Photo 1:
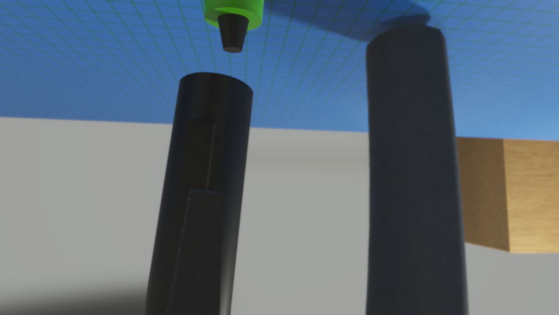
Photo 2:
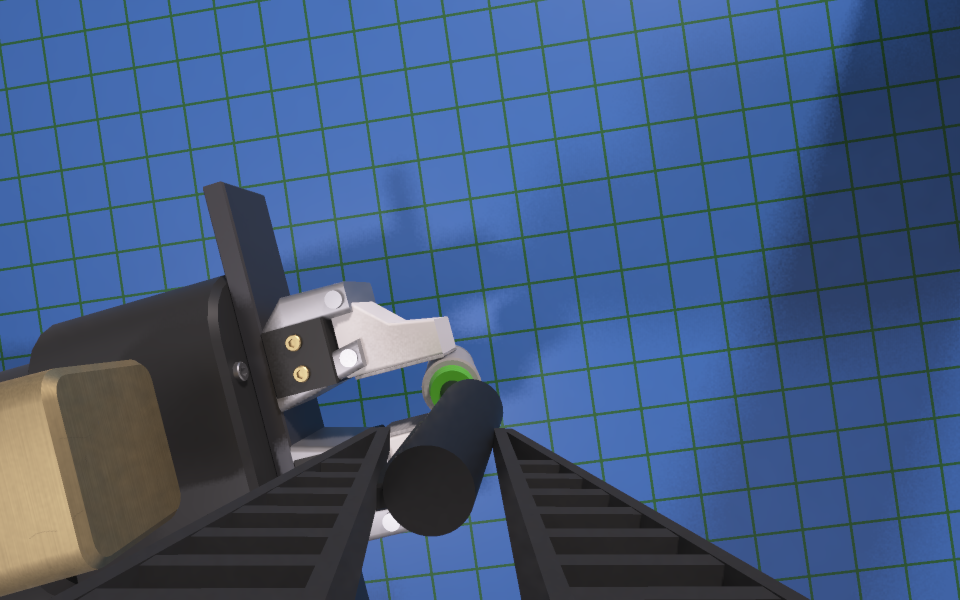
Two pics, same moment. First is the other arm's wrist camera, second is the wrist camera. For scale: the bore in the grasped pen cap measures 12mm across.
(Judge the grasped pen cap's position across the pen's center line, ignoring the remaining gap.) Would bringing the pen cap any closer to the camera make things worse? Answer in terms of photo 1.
No
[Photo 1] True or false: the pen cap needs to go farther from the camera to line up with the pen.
False
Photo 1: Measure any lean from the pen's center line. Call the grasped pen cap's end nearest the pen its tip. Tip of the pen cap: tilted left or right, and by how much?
Right by 5.1°
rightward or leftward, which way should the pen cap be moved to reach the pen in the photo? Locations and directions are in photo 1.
rightward
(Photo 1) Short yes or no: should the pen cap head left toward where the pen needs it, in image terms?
No
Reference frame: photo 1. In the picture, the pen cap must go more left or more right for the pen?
More right
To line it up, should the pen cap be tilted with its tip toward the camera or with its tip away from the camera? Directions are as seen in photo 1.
Tilt it 10.8° with its tip toward the camera.
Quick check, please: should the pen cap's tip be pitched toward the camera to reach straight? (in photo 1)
Yes
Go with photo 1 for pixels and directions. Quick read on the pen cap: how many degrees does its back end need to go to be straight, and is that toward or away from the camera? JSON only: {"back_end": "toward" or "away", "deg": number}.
{"back_end": "away", "deg": 10.8}
